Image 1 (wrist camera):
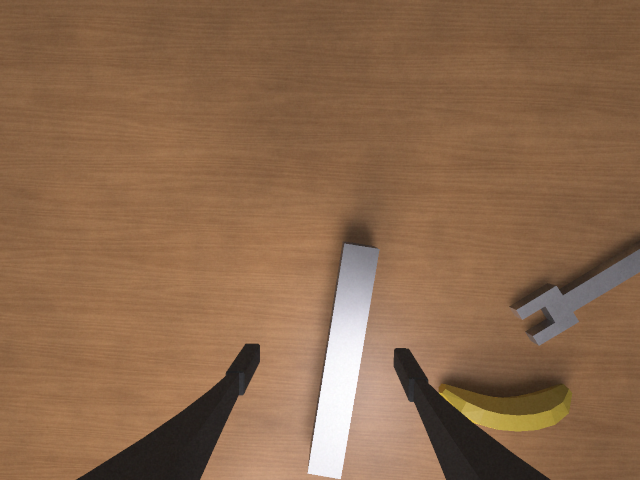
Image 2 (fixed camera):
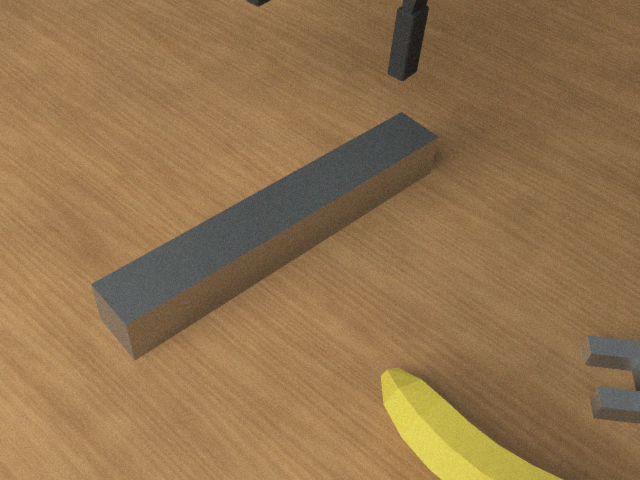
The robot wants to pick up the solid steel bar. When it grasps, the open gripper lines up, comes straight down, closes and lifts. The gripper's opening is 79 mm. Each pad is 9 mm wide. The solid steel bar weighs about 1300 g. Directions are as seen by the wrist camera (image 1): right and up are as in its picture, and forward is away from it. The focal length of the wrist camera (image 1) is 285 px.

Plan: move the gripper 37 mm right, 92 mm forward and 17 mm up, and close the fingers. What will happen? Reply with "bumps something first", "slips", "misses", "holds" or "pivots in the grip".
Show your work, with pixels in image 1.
Open fingertips: (321, 295) and (407, 297)
Their height above the table: 7 mm
Way in: clear.
The fingers overlap it by 21 mm from their tips.
Width at the pads: 31 mm
Once gripped, the pads press on it about 10° from head-on.
Weight: about 1300 g
Center of mass: (341, 356), 55 mm horizontally from the middle of where it's gripped
That's more twist than the pads can resist.
Answer: pivots in the grip

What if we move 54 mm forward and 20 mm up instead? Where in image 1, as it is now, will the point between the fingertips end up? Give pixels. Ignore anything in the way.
(324, 301)

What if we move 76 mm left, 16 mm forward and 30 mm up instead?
(208, 299)

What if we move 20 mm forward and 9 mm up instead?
(325, 329)

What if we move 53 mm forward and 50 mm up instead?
(324, 264)

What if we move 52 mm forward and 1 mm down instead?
(324, 330)

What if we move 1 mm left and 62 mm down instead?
(324, 460)

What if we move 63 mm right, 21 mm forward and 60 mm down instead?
(419, 432)

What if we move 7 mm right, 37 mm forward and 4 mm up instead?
(334, 329)
